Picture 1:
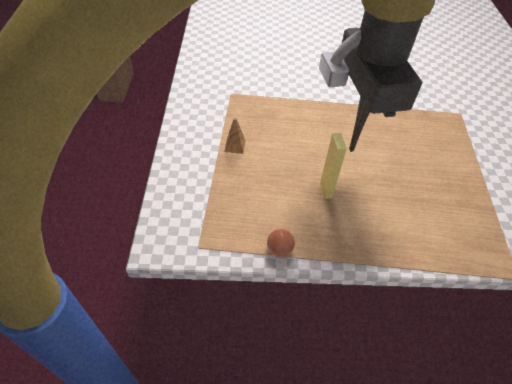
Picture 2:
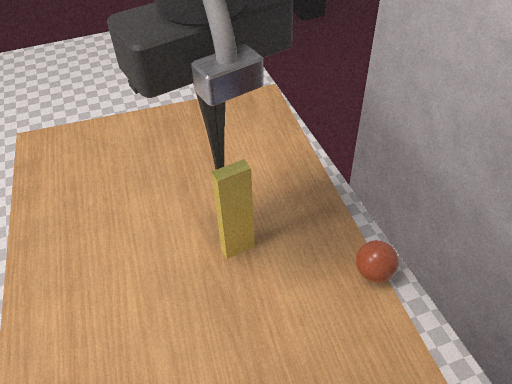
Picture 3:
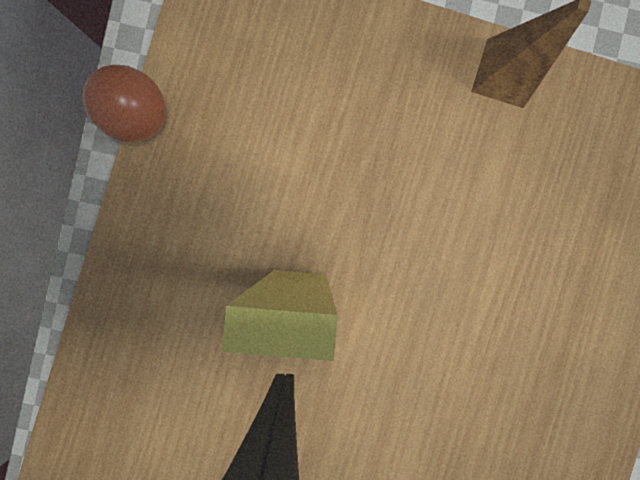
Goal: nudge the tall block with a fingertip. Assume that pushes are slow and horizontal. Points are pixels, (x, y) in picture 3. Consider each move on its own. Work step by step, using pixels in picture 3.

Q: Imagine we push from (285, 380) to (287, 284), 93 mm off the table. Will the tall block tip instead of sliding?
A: Center of mass: (293, 299)
The push is 93 mm up, and the edge of the base is 7 mm past the center of mass.
Tipping takes table friction over about 0.1, and most tables have more.
Answer: Yes

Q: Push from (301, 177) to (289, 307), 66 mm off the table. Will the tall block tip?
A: Center of mass: (293, 299)
The push is 66 mm up, and the edge of the base is 7 mm past the center of mass.
Tipping takes table friction over about 0.1, and most tables have more.
Answer: Yes
